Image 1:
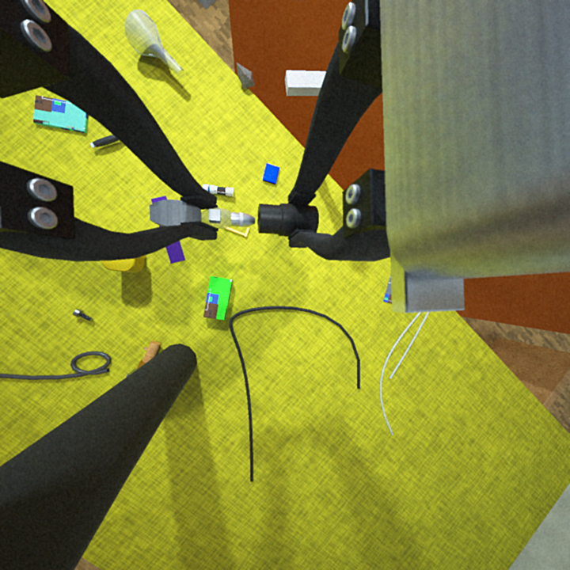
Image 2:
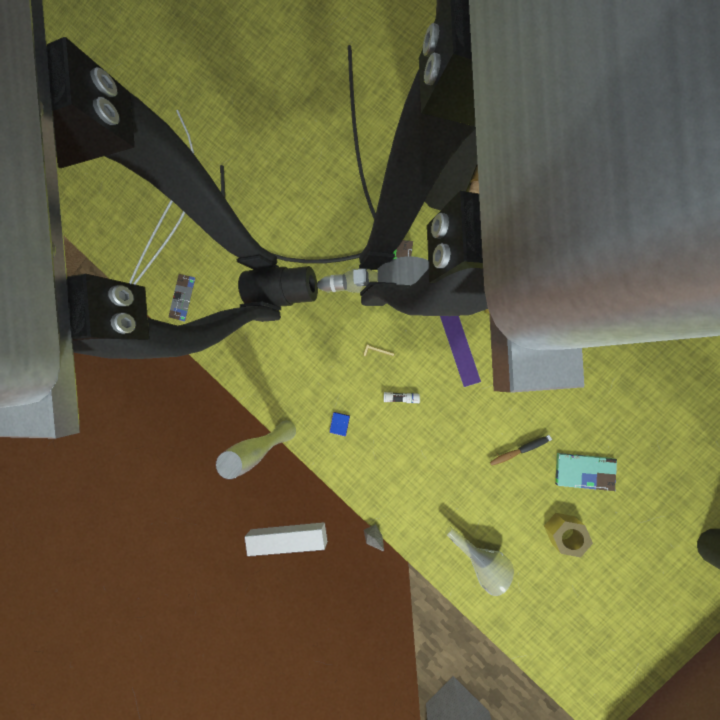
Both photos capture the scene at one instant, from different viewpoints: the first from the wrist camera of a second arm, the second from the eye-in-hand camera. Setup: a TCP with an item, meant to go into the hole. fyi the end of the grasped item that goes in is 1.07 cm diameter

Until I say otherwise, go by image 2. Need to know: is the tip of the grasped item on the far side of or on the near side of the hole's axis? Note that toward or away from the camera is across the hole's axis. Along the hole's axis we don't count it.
far side
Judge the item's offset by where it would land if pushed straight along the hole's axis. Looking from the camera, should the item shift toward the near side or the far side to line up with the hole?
Near side
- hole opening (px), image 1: (258, 218)
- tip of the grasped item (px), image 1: (254, 220)
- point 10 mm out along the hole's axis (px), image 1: (245, 217)
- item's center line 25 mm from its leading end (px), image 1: (222, 218)
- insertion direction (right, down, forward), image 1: [0.98, -0.01, 0.22]
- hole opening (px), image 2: (312, 284)
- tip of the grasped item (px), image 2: (318, 285)
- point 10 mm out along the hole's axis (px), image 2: (326, 282)
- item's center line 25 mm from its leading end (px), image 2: (354, 281)
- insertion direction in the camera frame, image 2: [-0.98, 0.04, 0.18]
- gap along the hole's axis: 2.6 mm
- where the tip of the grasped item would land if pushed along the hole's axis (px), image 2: (315, 285)
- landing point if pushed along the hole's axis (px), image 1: (258, 221)
